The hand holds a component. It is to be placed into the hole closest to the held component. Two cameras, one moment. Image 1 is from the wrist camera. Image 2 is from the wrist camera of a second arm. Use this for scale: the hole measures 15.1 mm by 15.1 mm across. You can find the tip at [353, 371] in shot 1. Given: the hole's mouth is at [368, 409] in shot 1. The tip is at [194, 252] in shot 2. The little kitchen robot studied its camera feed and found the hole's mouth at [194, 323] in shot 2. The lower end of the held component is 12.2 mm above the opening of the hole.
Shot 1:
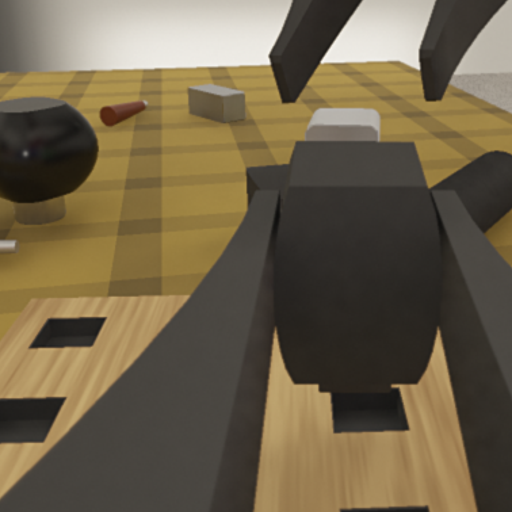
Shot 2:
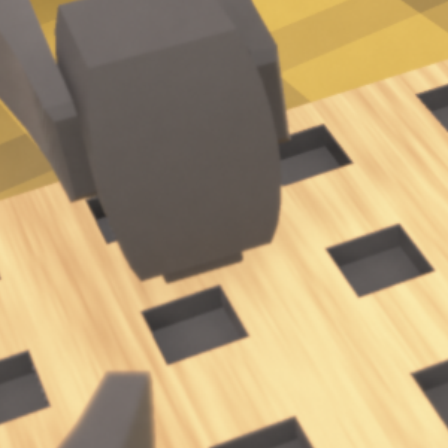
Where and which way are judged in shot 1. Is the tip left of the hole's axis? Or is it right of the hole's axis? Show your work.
Tip at [353, 371], hole at [368, 409]
Gap along the axis ≈ 12.2 mm
Pushed straight in, it lands at [353, 422]
Its miss has a component of 14.7 px left
Scale that way ≈ 4.73 px/mm
Offset = 14.7 / 4.73 = 3.1 mm
So: Left
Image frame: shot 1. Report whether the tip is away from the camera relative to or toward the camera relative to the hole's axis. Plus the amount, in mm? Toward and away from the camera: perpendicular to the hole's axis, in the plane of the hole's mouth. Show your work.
Shot 1: tip at [353, 371], hole at [368, 409]
Shot 2: tip at [194, 252], hole at [194, 323]
Let g be the gap along the axis, d the offset away from shot 1's camera, and s the offset to the right in shot 1
s ≈ -3.1 mm
In shot 1 it looks 7.2 mm out along the axis: 0.82 g + 0.57 d + 0.01 s = 7.2
In shot 2 it looks 12.4 mm out along the axis: 0.73 g - 0.68 d - 0.07 s = 12.4
Solving: g = 12.2 mm, d = -4.8 mm
So: Toward, 4.8 mm
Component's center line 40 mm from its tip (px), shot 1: [356, 189]
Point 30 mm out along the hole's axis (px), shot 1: [370, 281]
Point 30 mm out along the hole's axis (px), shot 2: [167, 193]
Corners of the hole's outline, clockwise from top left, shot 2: [142, 311], [219, 285], [247, 336], [168, 364]
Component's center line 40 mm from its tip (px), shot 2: [151, 48]
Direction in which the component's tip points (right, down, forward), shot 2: [0.11, 0.74, 0.67]
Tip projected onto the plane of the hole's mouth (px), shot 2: [204, 302]
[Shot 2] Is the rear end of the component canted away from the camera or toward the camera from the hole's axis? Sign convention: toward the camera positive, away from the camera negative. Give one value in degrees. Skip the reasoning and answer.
-4
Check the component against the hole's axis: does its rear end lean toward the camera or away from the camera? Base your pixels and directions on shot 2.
Away
